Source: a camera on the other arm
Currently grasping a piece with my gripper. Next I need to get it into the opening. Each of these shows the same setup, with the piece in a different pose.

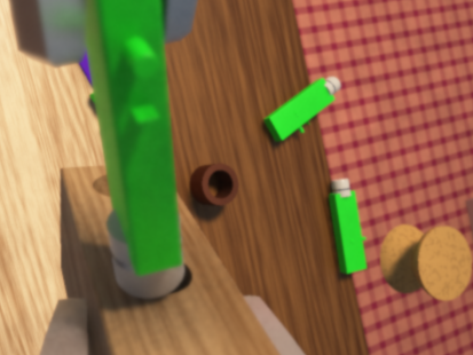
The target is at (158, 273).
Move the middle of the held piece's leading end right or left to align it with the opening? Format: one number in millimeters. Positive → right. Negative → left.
1.8
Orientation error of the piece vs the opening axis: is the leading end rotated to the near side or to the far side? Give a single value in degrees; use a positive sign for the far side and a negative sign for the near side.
10
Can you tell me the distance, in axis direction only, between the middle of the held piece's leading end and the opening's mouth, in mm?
3.2

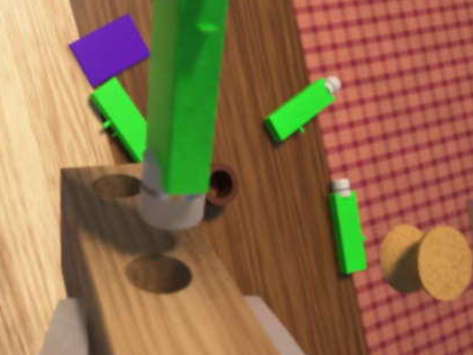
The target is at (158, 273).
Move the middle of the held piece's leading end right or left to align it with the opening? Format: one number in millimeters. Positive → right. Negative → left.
-1.5
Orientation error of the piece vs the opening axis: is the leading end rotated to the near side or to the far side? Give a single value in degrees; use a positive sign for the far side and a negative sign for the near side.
1
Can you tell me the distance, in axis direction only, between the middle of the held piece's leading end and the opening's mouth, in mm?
8.8

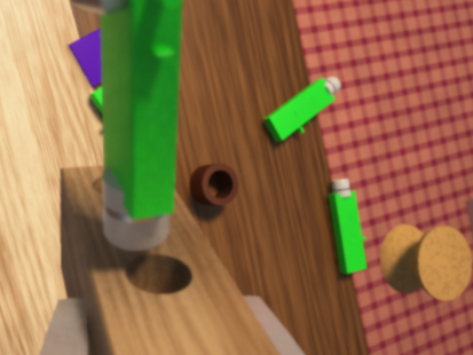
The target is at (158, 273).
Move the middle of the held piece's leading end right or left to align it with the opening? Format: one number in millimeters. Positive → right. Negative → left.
5.2
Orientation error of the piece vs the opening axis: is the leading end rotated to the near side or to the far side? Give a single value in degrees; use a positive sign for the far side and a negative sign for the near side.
4
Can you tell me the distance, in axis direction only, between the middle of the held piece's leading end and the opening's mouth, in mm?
6.9

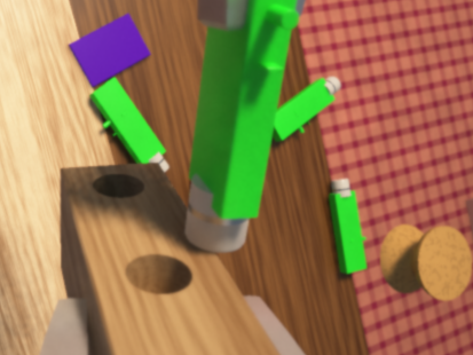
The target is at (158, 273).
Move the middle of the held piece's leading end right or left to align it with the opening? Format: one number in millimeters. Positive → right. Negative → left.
-10.9
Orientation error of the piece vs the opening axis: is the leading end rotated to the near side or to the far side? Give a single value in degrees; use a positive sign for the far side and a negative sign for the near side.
-2
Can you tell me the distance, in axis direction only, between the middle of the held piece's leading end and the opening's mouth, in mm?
0.5

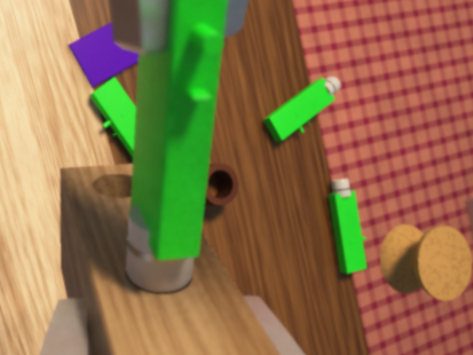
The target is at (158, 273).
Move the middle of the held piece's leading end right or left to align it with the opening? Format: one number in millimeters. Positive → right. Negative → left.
0.0
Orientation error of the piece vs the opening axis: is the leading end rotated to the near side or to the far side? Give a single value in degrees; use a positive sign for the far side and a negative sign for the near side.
0
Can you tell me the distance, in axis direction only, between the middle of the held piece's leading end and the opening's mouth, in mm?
0.1

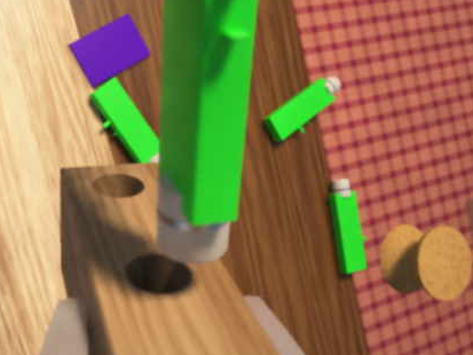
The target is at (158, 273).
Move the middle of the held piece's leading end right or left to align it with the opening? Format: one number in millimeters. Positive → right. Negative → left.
-5.8
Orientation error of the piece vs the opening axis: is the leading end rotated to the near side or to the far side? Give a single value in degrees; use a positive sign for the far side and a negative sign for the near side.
-1
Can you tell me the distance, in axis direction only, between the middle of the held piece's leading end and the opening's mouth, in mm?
10.2

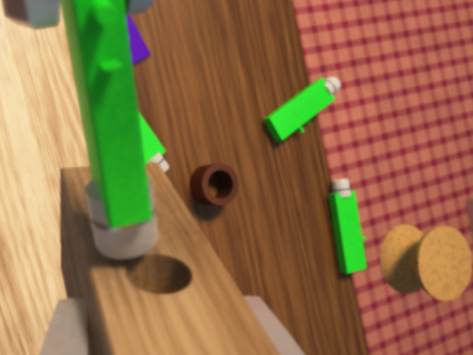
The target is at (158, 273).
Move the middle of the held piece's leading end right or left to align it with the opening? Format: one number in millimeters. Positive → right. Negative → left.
7.0
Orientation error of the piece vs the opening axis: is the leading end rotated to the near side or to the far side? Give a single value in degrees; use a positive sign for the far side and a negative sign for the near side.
2
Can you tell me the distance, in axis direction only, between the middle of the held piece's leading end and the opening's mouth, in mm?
3.4

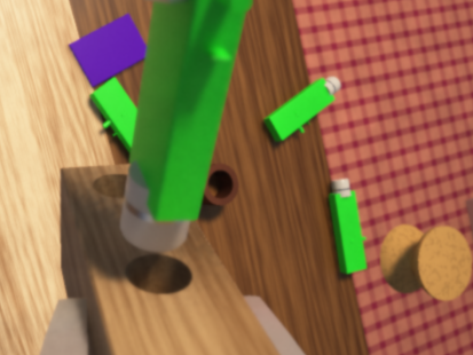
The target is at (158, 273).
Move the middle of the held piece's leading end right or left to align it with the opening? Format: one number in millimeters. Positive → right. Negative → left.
1.8
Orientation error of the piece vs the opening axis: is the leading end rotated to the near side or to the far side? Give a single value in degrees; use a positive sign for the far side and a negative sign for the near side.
5
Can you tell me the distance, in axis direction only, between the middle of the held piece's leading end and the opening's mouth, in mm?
8.9
